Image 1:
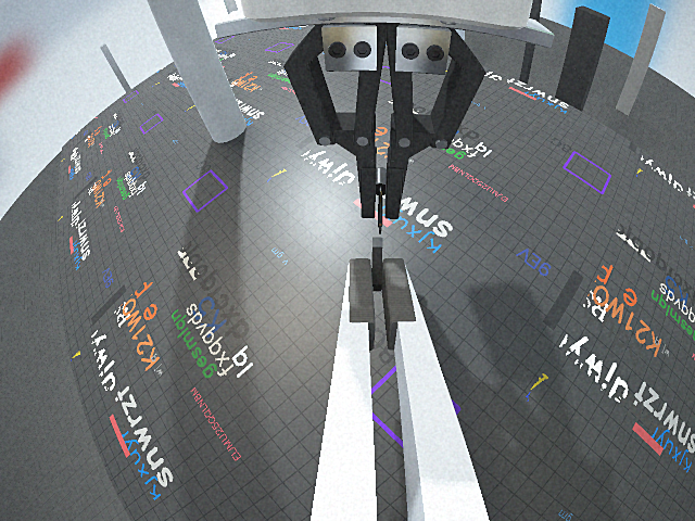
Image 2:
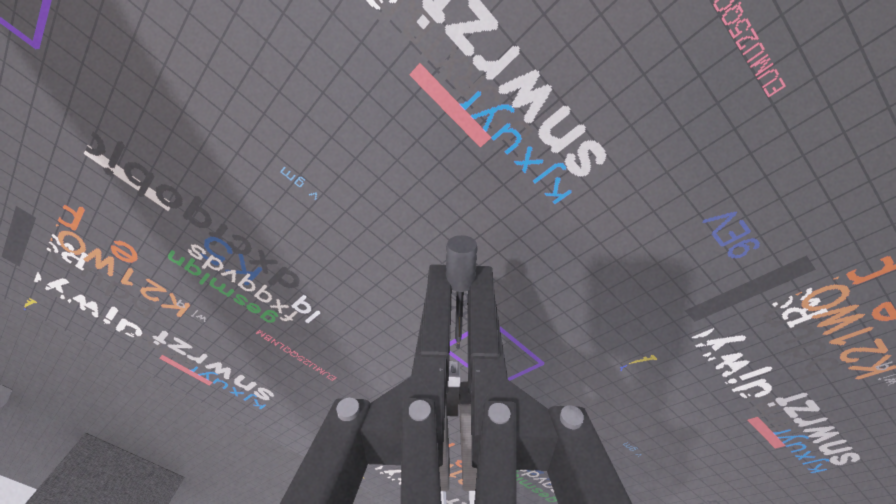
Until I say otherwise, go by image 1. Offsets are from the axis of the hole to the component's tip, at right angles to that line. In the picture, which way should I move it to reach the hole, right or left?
left
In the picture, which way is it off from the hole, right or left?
right
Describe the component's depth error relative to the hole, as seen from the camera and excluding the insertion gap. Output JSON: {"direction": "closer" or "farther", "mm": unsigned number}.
{"direction": "farther", "mm": 3.6}
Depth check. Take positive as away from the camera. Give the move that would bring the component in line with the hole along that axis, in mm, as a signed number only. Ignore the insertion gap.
-3.6
